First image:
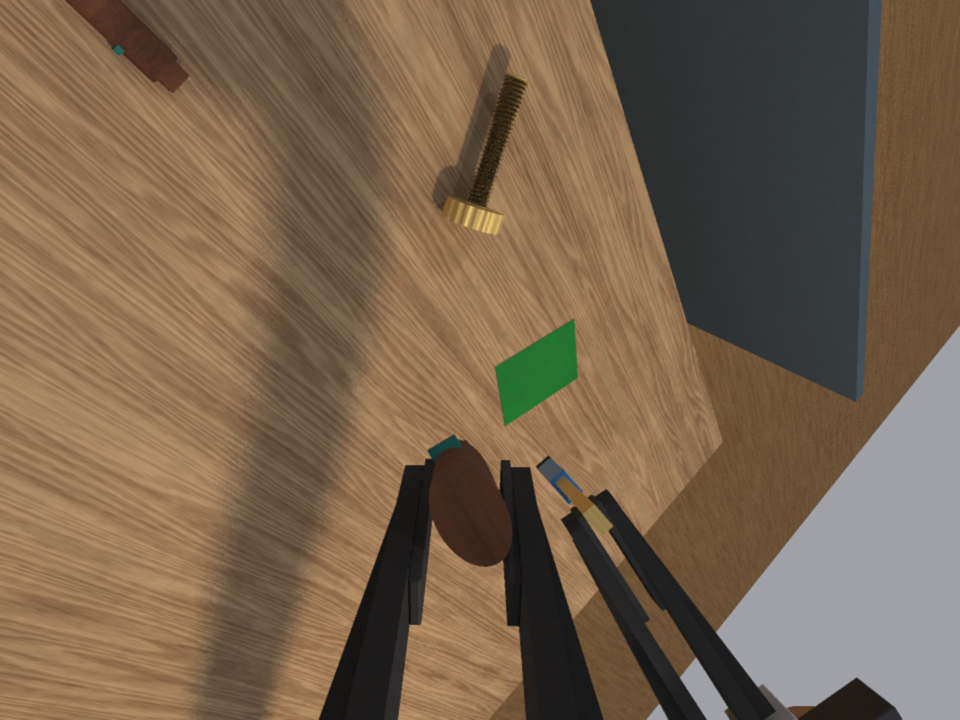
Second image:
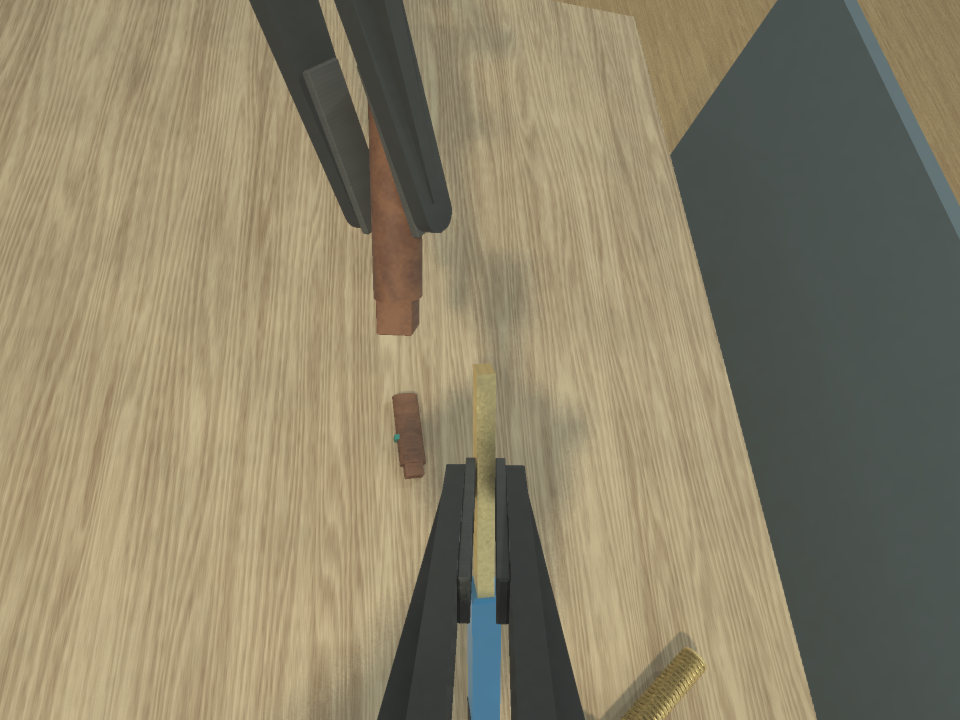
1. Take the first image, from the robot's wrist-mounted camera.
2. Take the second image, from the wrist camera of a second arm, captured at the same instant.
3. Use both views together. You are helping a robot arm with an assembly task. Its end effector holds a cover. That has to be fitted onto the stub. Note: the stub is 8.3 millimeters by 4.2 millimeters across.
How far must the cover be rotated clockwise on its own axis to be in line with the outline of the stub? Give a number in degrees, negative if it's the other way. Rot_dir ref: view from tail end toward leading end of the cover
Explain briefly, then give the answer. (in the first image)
Across its leading end, its midline runs from x=448, y=477 to x=478, y=459
Matched to the stub, that would run from x=450, y=480 to x=476, y=457
So it's rolled about 11° clockwise
=> -11
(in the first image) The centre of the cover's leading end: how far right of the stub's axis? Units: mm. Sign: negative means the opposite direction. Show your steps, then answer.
Leading end at x=463, y=468, stub at x=598, y=520
Gap along the axis ≈ 1.1 mm
Pushed straight on, it lands at x=463, y=468
Its miss has a component of 134.4 px left
Scale that way ≈ 3.52 px/mm
Offset = 134.4 / 3.52 = 38.2 mm
=> -38.2
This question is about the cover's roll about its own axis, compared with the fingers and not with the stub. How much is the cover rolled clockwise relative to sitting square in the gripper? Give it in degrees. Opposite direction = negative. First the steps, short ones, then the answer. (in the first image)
Across its leading end, its midline runs from x=448, y=477 to x=478, y=459
Square in the fingers, that would run from x=446, y=468 to x=480, y=469
So it's rolled about 31° counterclockwise
=> -31
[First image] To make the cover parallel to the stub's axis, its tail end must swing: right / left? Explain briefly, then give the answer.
Leading end at x=463, y=468
50 mm back along its center line: x=468, y=500
If it were straight, that would be at x=461, y=501
The difference has a component of 6.7 px right
At about 4.94 px/mm, that's 6.7 / 4.94 = 1.4 mm
Its tail end leans asin(1.4 / 50) = 2° that way, so its leading end points left
=> left
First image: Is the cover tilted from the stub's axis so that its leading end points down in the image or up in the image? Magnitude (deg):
0°
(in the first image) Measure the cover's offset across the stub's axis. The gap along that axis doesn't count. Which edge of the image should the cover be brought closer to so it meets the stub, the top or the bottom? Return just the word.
bottom
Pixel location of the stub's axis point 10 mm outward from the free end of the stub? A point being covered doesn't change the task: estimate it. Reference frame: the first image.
x=605, y=527
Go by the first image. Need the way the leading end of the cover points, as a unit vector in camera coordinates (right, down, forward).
[-0.05, 0.04, 1.00]
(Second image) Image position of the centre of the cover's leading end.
x=398, y=329
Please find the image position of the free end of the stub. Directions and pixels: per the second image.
x=484, y=368
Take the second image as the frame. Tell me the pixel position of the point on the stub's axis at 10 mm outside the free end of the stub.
x=484, y=326
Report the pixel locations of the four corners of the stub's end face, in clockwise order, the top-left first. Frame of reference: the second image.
x=472, y=364, x=490, y=363, x=496, y=374, x=477, y=374
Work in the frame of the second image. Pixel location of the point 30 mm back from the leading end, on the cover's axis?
x=397, y=218
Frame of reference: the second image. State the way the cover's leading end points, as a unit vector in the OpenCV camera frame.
[-0.02, 0.95, 0.30]
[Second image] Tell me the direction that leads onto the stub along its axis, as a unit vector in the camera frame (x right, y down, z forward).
[0.00, 0.96, 0.29]
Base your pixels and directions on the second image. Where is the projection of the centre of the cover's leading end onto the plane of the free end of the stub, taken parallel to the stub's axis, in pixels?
x=399, y=333
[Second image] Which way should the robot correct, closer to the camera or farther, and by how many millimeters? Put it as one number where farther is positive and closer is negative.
-35.1 mm
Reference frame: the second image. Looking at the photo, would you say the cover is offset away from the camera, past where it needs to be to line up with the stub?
Yes
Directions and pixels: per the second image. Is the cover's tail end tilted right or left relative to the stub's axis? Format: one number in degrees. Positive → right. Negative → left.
1
